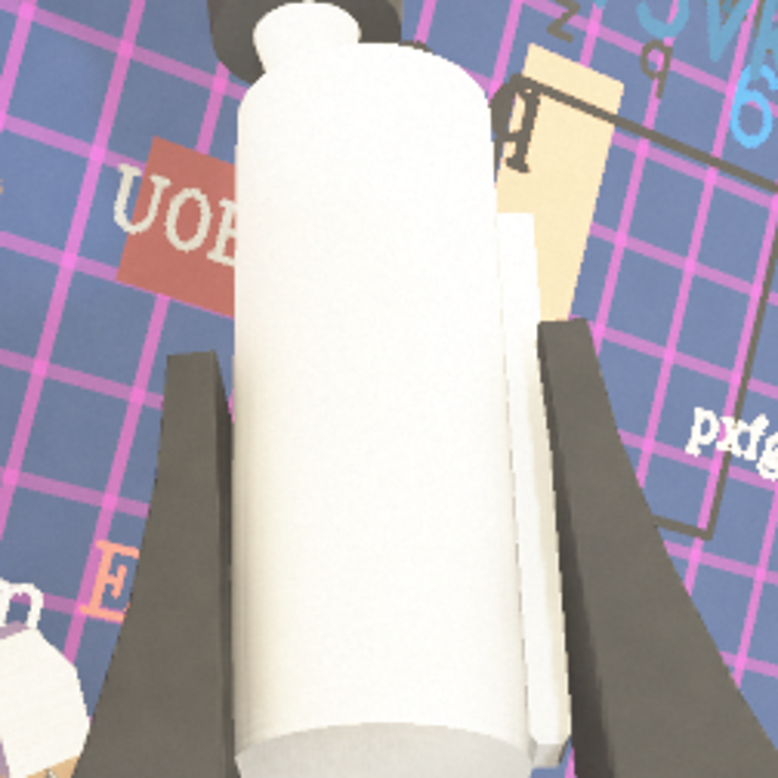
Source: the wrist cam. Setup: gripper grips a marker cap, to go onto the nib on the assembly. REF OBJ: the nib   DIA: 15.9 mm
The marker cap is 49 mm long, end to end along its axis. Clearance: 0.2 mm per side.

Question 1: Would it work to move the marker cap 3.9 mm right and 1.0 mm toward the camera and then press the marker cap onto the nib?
No. That move goes the wrong way. Move the marker cap 3.9 mm left and 1.0 mm toward the camera. Then slide it straight on.
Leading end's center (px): (363, 120)
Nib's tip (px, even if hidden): (309, 96)
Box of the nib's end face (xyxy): [277, 76, 341, 116]
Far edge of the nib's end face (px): (310, 116)
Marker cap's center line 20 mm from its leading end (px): (369, 355)
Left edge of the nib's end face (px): (277, 98)
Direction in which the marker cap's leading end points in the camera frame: [0.00, -0.86, 0.50]
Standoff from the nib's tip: 1.6 mm
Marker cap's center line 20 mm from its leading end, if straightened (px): (377, 355)
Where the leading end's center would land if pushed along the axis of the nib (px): (362, 102)
